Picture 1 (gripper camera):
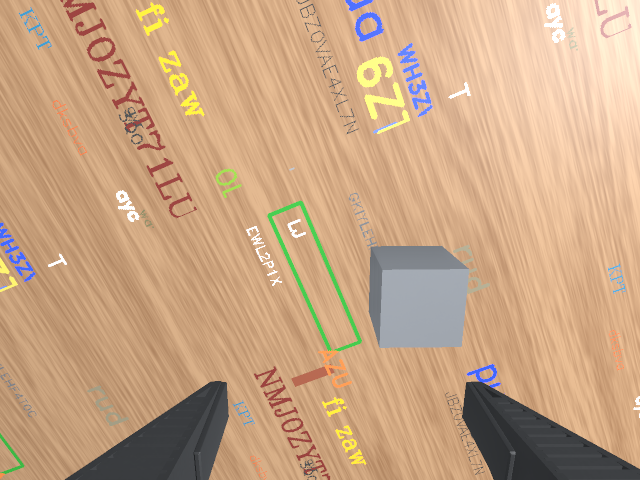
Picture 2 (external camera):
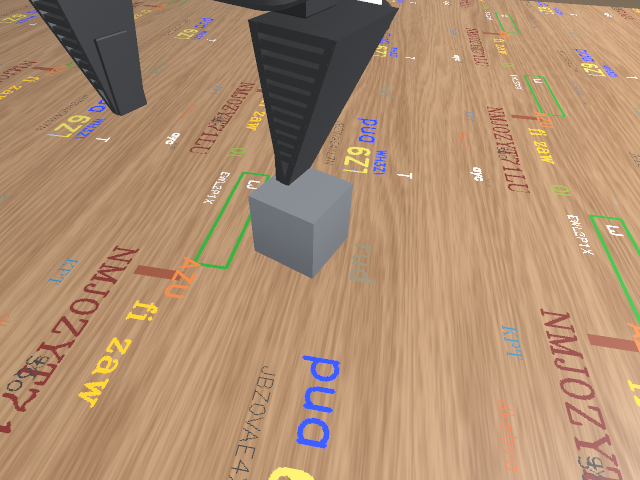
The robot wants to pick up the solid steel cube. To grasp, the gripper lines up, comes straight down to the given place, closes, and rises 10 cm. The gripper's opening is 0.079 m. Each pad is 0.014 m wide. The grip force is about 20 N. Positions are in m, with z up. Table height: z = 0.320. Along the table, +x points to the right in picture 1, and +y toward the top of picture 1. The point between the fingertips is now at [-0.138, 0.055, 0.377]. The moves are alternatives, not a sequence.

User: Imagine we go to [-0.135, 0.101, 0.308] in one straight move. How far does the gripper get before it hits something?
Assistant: About 0.030 m

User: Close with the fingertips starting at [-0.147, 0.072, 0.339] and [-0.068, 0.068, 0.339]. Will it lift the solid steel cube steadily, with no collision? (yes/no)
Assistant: yes

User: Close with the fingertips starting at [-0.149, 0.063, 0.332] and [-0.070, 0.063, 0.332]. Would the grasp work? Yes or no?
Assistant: Yes

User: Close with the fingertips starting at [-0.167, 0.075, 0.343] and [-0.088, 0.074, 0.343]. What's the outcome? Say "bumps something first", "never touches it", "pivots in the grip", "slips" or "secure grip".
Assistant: secure grip

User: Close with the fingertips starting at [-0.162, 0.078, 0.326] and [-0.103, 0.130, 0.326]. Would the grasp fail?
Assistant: Yes

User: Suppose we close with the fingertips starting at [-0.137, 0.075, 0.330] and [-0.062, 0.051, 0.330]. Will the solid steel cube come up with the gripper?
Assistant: Yes.

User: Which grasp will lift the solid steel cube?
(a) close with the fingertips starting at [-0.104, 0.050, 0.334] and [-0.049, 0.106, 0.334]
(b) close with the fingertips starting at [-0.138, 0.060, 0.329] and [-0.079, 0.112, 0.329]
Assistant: (b)

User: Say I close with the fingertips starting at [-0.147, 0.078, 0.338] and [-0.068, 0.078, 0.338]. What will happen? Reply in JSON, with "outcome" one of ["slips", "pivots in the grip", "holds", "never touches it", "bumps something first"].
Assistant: {"outcome": "holds"}
